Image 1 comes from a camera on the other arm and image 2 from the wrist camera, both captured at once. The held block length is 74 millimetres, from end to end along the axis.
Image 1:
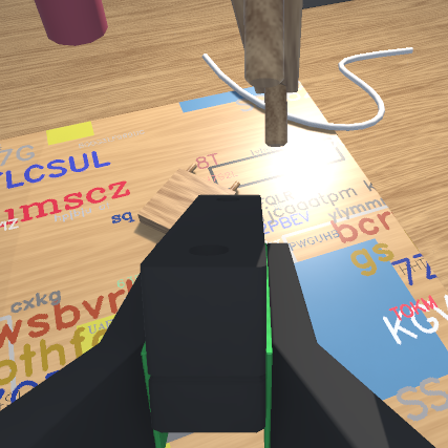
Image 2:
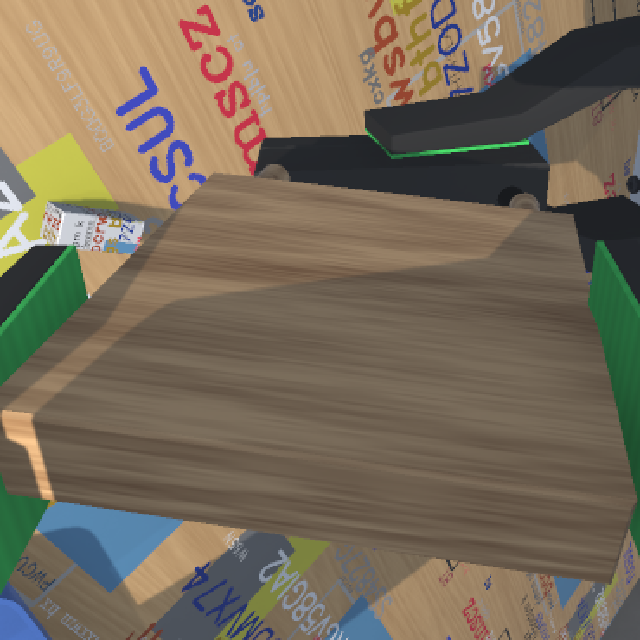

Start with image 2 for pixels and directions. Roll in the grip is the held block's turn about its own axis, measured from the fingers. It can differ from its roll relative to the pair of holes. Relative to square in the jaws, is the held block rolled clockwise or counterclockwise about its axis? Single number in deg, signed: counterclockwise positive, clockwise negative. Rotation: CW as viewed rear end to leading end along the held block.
-4.5
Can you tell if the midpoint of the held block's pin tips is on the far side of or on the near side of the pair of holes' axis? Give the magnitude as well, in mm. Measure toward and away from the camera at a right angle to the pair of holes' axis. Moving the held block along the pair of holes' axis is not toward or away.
9.6 mm to the near side
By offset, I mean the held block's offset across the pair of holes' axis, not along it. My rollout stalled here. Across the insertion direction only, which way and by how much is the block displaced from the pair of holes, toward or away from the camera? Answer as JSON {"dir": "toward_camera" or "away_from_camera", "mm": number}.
{"dir": "toward_camera", "mm": 9.6}
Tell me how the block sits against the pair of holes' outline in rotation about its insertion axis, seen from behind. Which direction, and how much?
Clockwise, 4.6 degrees
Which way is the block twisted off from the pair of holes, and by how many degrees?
Clockwise, 4.6°
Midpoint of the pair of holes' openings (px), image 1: [221, 218]
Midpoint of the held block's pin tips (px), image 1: [271, 122]
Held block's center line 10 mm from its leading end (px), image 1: [271, 65]
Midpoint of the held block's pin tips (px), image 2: [398, 190]
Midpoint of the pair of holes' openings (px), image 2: [404, 202]
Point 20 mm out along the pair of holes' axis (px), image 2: [415, 244]
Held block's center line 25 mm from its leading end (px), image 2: [378, 253]
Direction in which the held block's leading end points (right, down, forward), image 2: [0.11, -0.45, 0.88]
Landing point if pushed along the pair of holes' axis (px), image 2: [391, 160]
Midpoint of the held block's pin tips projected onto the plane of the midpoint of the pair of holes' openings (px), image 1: [271, 215]
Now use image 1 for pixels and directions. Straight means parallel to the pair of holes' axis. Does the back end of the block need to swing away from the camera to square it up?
No
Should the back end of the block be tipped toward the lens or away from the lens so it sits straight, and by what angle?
Toward the lens, 12.2°
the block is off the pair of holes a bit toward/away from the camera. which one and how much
away, 2.4 mm
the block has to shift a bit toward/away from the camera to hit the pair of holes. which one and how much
toward, 2.4 mm
